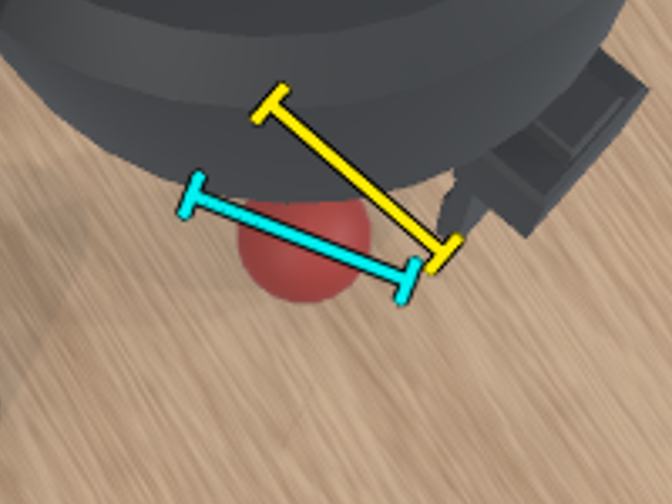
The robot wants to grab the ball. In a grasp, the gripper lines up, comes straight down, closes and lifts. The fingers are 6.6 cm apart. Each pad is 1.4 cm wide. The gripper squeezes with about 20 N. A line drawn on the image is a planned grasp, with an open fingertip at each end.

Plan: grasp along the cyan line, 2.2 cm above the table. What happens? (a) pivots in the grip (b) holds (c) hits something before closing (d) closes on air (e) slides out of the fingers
b
